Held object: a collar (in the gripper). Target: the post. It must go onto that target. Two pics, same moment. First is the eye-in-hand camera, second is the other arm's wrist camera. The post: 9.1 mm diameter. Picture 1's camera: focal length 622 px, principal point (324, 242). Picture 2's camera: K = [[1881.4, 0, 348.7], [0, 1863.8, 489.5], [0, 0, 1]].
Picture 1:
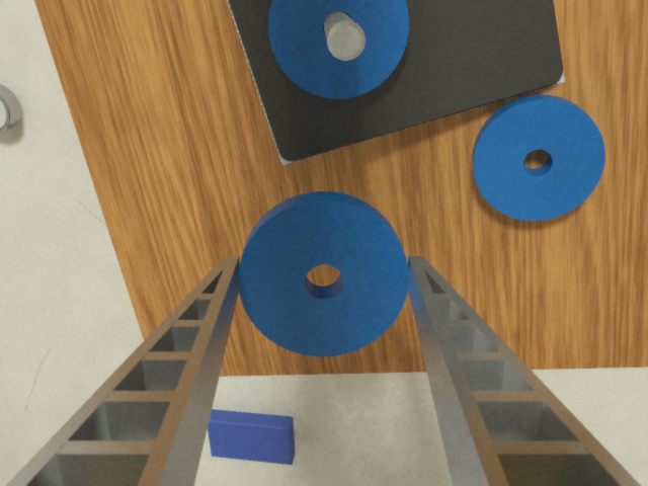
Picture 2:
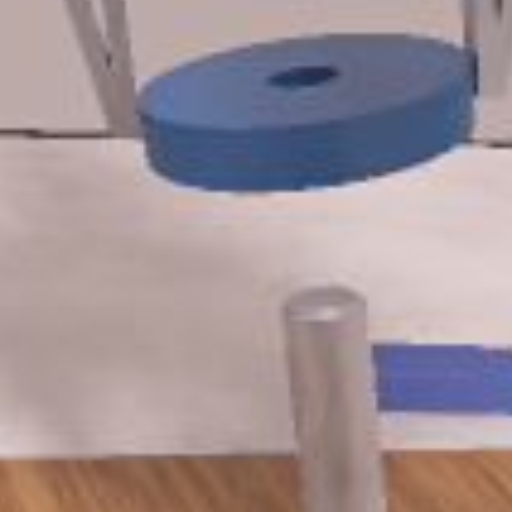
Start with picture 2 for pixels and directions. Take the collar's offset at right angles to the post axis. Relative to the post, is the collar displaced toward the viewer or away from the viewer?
Away from the viewer
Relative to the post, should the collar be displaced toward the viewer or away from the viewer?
Toward the viewer
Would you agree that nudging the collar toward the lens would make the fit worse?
No
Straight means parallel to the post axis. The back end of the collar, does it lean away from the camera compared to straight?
No
